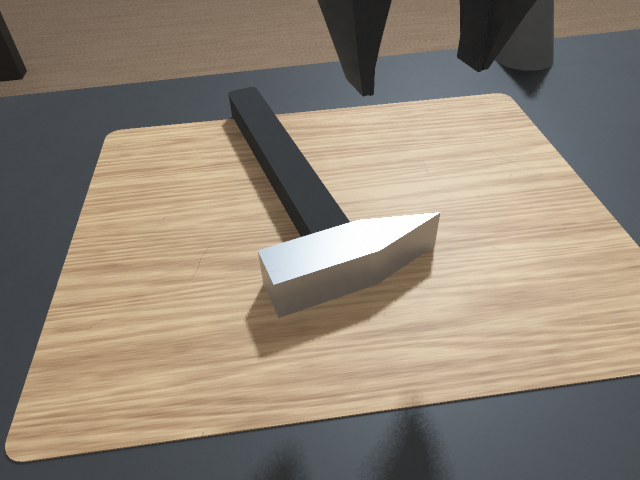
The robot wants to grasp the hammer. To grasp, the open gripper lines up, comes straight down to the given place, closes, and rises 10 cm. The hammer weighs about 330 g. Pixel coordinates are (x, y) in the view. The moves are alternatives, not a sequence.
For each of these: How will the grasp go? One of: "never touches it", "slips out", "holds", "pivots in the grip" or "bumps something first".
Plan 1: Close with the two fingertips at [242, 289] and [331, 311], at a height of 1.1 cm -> slips out
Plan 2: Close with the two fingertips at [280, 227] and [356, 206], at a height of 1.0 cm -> holds
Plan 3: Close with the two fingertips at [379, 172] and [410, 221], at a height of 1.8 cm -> bumps something first
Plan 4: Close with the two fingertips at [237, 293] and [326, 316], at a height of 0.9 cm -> slips out
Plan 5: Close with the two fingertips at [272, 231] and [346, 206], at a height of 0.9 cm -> holds
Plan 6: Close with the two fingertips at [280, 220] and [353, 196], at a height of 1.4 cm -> holds
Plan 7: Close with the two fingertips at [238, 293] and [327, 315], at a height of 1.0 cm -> slips out
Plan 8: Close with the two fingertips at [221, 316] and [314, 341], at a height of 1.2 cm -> never touches it
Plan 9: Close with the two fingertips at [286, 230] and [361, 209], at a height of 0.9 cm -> holds
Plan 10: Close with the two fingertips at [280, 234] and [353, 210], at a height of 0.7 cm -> holds
